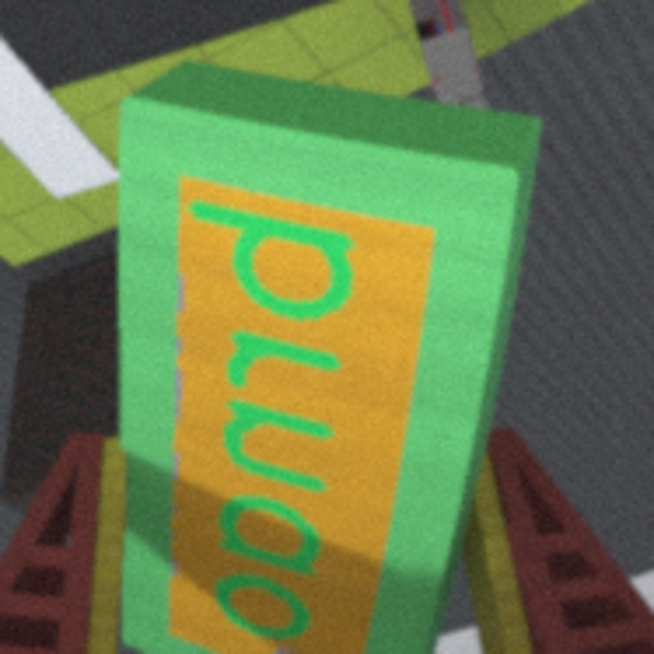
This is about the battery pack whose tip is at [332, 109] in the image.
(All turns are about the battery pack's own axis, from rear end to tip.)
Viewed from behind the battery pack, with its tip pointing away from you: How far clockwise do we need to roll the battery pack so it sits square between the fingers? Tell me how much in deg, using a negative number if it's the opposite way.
27

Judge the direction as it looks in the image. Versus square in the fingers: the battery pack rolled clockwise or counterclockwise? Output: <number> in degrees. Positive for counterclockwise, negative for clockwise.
-27

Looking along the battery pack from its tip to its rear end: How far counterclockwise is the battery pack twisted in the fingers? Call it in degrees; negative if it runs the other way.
-27

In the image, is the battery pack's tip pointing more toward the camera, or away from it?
toward
